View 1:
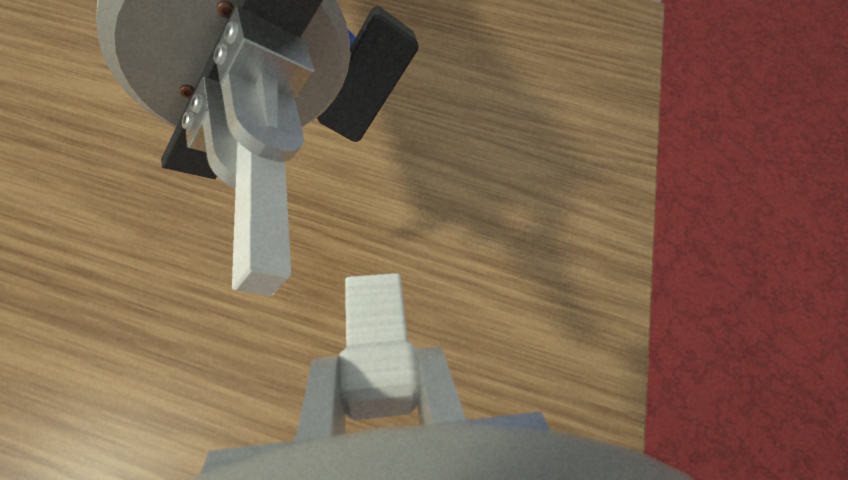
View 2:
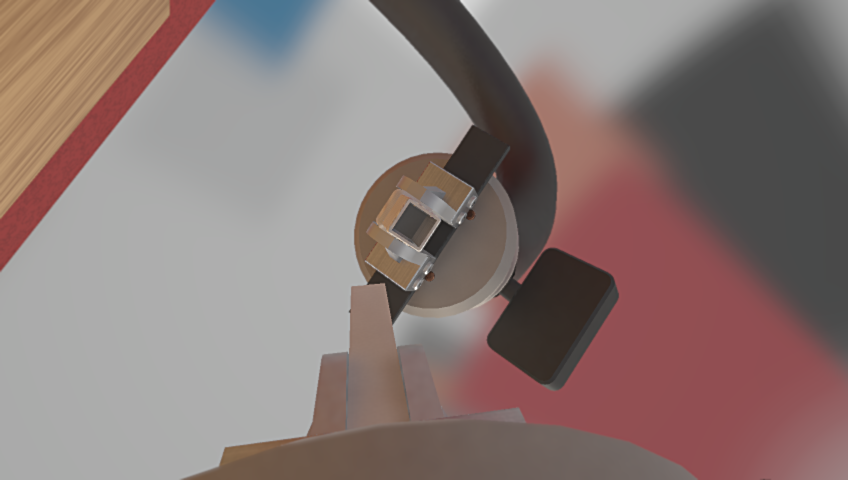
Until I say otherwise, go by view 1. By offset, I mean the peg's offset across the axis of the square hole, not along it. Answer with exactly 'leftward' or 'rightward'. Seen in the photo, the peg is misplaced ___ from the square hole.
leftward

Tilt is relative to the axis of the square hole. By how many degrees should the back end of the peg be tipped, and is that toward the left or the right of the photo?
6°, toward the right.

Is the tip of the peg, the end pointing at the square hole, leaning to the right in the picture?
Yes
